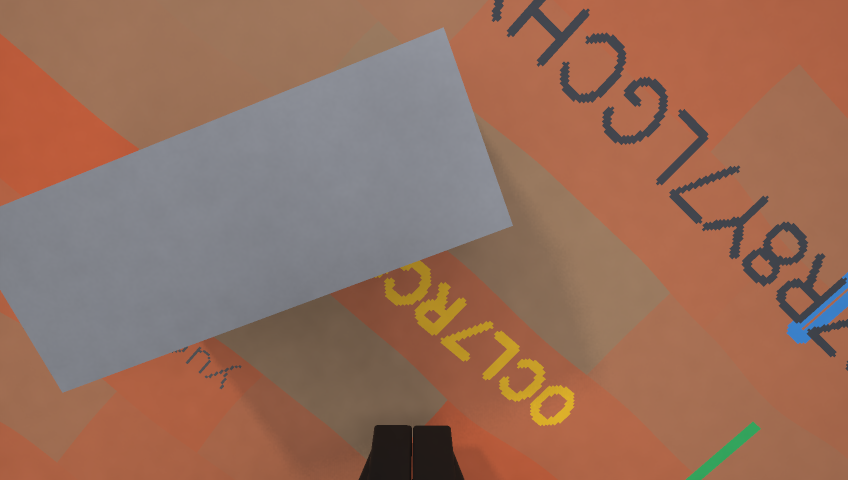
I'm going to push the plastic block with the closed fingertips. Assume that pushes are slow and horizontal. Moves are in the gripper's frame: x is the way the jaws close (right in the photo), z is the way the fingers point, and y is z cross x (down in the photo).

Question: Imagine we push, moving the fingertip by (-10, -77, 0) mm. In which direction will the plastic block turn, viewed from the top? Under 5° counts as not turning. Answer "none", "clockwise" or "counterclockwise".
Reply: counterclockwise
